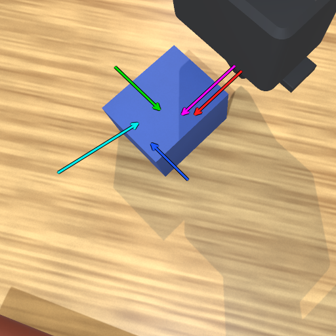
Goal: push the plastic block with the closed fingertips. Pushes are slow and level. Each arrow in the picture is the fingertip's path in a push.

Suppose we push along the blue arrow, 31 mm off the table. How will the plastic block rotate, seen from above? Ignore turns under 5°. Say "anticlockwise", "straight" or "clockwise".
clockwise
